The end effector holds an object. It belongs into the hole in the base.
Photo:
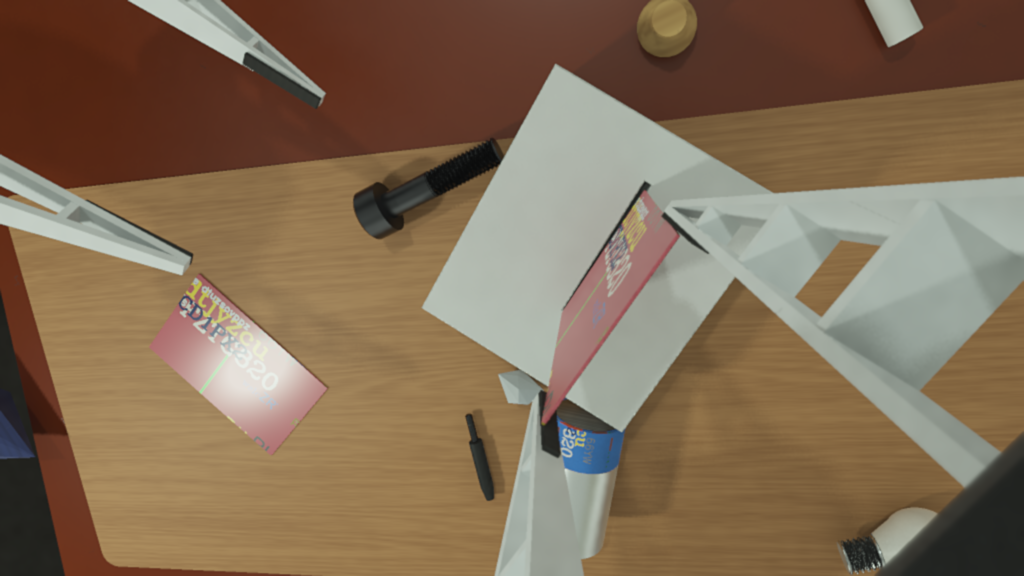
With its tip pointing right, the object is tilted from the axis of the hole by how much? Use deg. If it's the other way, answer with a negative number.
-3

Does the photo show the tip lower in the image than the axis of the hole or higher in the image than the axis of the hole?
lower

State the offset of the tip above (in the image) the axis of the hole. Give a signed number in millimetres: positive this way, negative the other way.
-1.4

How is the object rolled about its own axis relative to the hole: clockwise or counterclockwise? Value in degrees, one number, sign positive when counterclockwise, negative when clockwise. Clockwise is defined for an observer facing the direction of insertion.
-1

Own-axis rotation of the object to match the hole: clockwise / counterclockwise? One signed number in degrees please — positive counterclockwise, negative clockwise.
1

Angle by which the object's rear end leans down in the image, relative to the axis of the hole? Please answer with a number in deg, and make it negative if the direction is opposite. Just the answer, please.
2

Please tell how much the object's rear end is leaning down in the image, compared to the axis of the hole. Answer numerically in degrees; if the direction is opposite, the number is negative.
2

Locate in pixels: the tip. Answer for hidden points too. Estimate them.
(602, 254)

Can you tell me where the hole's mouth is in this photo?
(605, 249)

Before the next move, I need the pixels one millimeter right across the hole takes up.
2.8

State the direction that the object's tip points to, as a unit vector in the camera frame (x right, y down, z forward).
[0.14, -0.27, 0.95]

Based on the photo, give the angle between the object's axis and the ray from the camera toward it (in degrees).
12°

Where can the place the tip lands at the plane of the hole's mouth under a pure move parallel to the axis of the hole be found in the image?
(602, 253)
